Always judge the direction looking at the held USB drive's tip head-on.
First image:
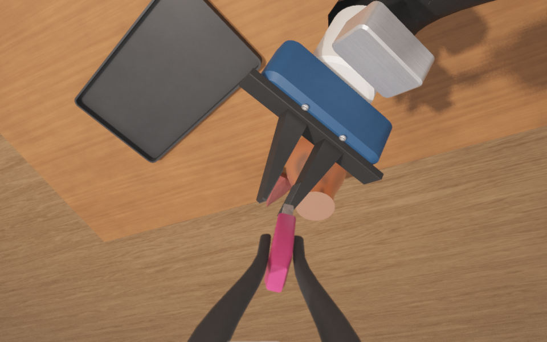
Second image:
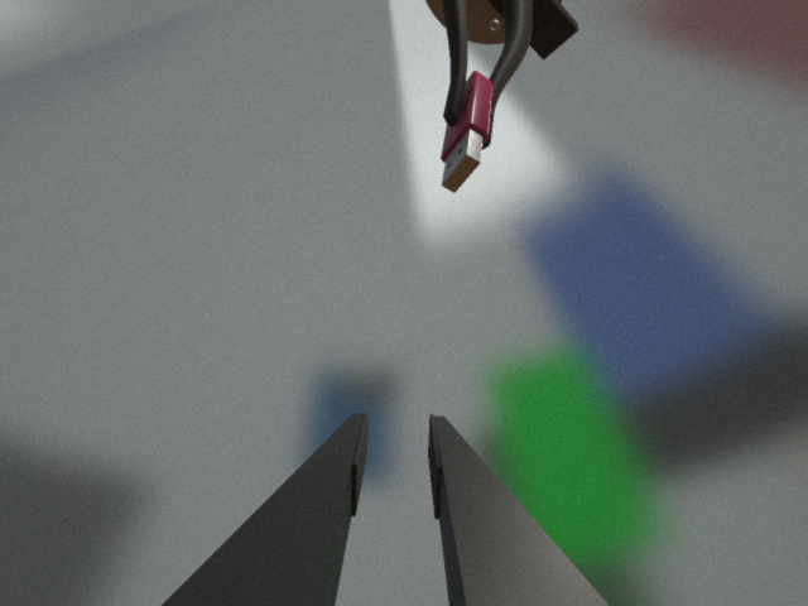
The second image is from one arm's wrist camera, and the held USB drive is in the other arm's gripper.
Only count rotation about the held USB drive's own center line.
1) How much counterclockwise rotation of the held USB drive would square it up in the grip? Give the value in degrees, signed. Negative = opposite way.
-10
